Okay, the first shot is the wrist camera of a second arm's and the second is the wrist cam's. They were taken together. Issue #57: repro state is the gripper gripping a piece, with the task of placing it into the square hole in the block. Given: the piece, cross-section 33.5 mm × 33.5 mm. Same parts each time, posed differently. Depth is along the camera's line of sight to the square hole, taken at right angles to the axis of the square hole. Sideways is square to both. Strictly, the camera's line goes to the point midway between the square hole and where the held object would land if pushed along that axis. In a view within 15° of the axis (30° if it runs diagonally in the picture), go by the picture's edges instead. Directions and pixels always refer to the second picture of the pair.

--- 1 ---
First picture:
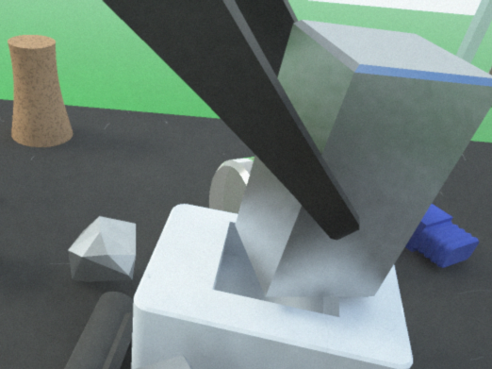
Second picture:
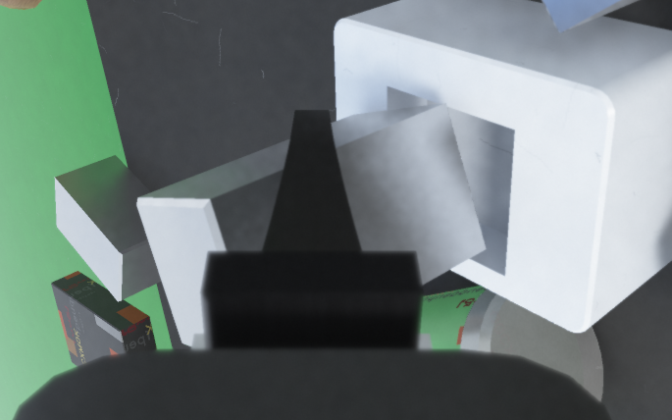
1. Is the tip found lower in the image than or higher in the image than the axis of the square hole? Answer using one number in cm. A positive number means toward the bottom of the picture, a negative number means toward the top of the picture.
-0.33
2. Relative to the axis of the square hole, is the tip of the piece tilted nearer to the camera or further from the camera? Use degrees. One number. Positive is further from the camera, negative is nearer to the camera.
-3
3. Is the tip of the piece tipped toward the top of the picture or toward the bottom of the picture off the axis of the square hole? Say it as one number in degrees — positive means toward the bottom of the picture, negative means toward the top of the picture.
2

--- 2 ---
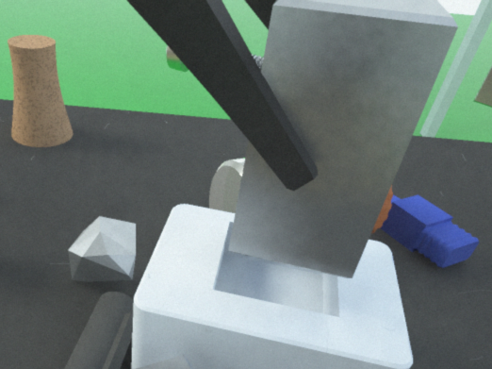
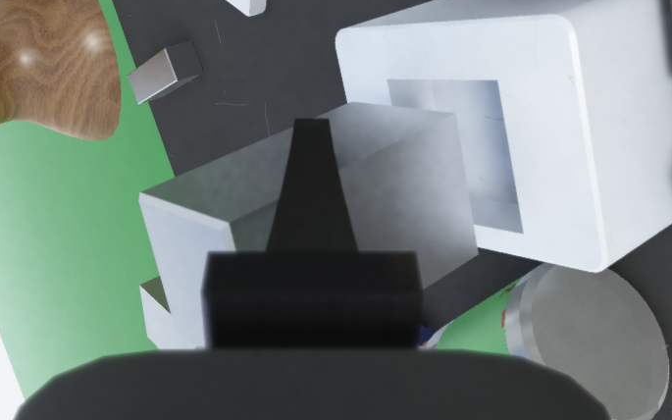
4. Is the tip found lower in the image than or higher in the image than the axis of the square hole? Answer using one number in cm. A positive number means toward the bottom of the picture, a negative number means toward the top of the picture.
0.08
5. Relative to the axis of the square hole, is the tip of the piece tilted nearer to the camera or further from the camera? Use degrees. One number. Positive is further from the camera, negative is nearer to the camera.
0
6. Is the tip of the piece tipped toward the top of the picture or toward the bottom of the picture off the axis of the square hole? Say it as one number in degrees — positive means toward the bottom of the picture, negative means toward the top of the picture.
-2

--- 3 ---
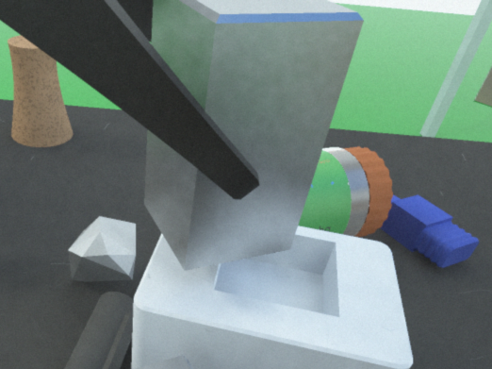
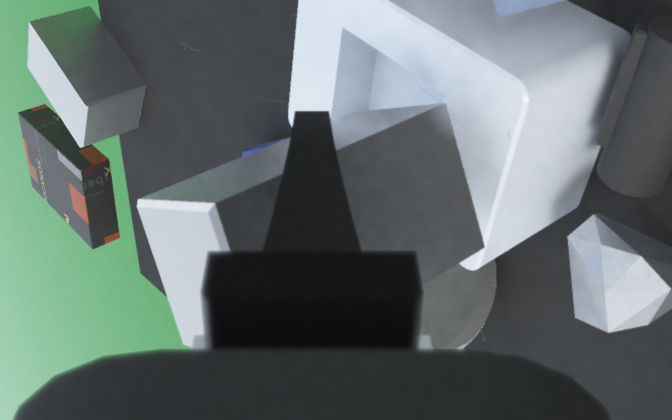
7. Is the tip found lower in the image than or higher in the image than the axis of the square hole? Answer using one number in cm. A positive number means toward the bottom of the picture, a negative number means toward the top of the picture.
1.59
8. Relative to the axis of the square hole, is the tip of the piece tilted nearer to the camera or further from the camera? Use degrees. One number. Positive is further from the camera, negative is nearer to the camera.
0
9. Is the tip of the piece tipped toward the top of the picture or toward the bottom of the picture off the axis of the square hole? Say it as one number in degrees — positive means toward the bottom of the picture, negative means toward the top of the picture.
0

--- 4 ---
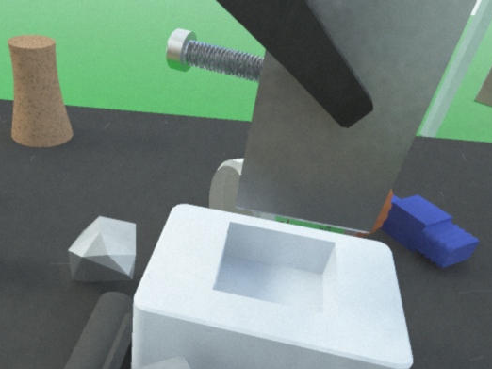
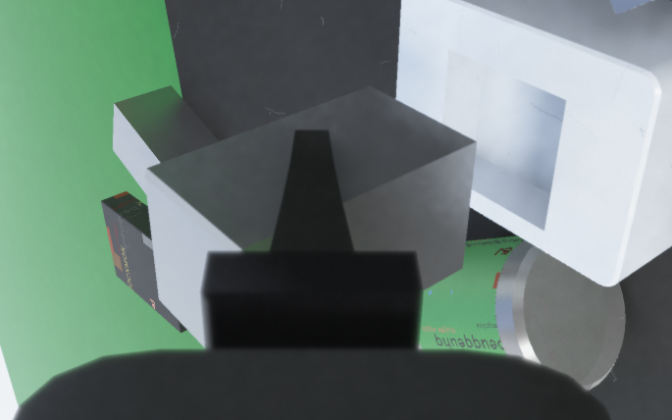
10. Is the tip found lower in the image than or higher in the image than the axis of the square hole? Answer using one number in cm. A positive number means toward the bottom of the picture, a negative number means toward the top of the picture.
0.00
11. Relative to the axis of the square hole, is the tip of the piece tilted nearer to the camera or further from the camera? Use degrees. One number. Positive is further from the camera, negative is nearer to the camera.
0
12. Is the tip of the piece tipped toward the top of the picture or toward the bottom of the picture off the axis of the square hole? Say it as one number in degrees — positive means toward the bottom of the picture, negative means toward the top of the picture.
0

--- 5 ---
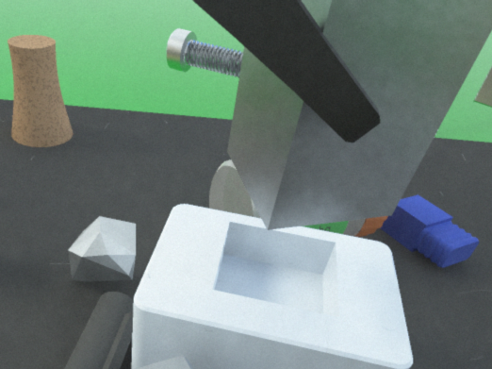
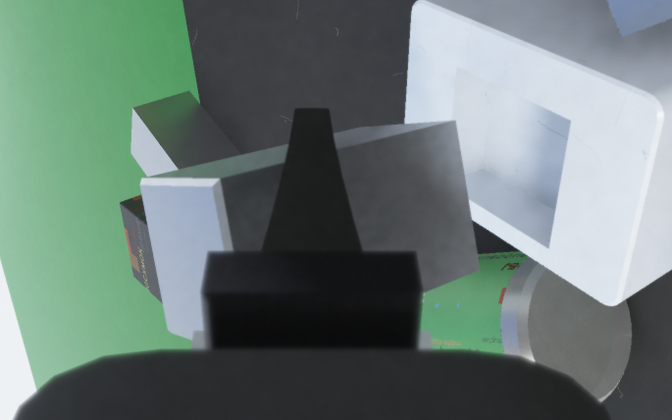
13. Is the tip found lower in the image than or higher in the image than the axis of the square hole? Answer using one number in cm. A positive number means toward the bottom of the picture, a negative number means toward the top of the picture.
0.00
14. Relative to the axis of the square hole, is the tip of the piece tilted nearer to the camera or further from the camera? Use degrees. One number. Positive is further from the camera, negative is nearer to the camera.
5
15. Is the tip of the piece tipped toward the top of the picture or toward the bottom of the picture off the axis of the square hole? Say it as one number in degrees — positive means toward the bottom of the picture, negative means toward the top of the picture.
5
